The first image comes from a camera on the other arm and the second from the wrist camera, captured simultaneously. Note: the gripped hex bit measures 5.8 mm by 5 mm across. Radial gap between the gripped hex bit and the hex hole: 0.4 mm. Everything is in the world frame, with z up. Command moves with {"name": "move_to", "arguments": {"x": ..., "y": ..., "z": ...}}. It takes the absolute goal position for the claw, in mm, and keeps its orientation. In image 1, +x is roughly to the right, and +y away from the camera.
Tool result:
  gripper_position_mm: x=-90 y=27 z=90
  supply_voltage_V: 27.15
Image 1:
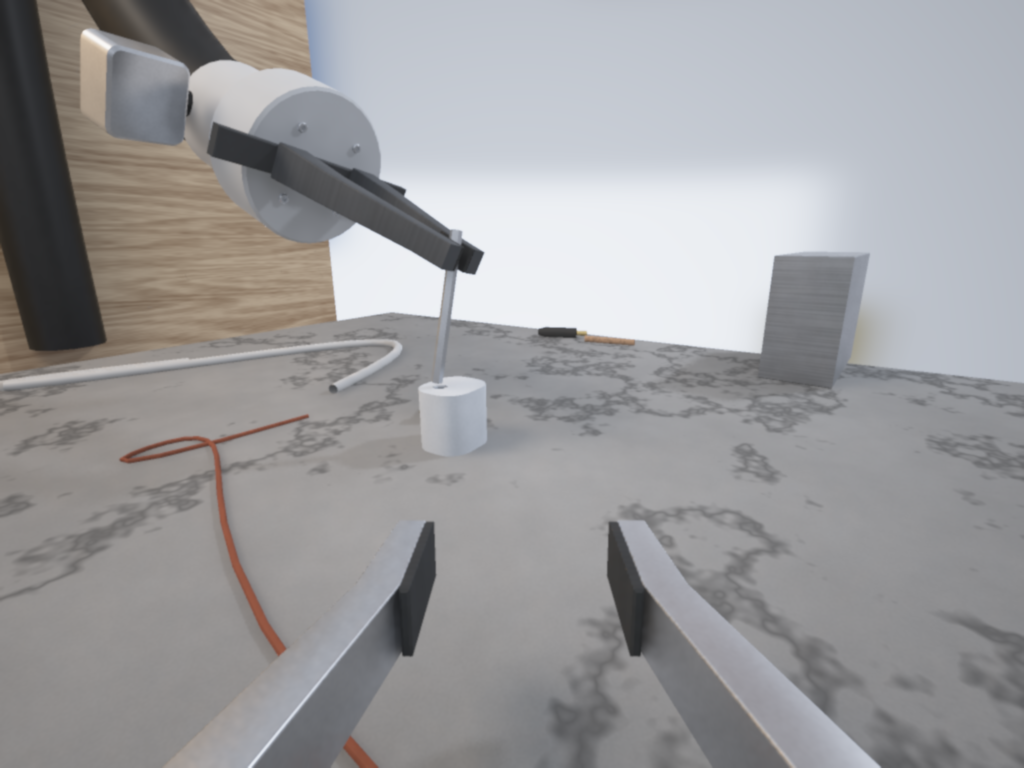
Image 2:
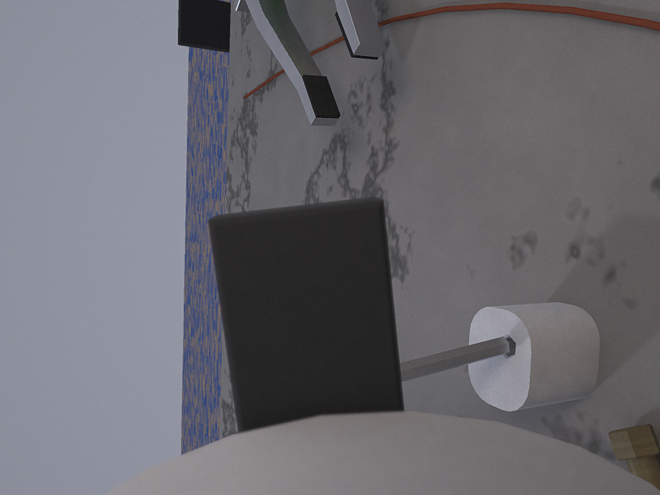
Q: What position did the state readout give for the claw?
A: x=-90 y=27 z=90
